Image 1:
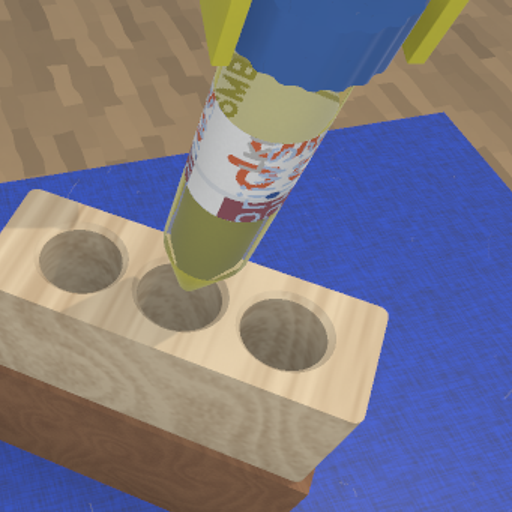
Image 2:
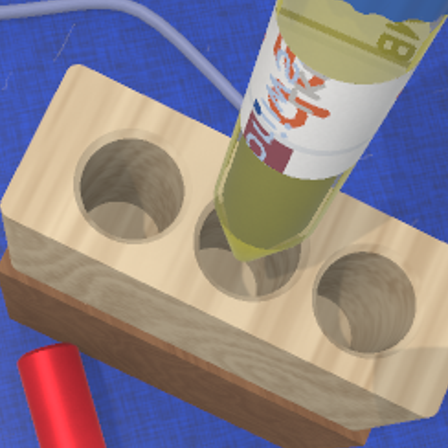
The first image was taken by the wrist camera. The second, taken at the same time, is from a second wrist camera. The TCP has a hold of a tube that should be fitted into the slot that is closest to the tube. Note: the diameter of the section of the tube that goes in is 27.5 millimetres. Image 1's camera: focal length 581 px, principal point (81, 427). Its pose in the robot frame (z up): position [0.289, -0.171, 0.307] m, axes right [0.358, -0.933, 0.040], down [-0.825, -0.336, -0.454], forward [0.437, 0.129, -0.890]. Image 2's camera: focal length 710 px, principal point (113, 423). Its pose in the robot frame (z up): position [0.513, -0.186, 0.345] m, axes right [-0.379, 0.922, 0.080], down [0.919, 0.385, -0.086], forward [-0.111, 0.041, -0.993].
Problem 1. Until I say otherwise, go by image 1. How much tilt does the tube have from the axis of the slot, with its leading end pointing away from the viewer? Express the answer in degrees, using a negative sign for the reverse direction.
10
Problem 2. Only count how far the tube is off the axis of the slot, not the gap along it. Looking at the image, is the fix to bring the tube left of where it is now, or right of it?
The fix is to bring it left.
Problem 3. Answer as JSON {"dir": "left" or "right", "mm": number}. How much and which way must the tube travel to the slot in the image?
{"dir": "left", "mm": 1.7}
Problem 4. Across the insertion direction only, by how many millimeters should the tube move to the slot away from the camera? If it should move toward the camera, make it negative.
-3.6 mm
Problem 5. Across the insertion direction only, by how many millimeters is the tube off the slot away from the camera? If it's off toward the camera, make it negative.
+3.6 mm
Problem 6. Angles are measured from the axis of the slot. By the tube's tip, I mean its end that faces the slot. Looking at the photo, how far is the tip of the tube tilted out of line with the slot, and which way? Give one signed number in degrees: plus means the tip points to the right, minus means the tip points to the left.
-4°
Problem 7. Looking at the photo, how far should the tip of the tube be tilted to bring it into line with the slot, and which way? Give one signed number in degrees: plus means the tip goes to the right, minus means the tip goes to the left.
4°
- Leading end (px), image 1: (188, 282)
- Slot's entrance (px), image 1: (180, 292)
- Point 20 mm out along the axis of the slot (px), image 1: (192, 250)
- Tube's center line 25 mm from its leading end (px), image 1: (207, 240)
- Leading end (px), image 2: (244, 251)
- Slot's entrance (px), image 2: (252, 243)
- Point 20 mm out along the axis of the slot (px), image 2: (273, 217)
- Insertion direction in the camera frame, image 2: [-0.08, 0.09, 0.99]
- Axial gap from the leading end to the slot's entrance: 1.7 mm
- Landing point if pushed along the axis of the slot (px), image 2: (242, 253)
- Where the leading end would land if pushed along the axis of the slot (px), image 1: (187, 285)
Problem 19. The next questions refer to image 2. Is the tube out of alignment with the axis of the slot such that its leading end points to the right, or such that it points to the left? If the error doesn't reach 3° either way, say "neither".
neither
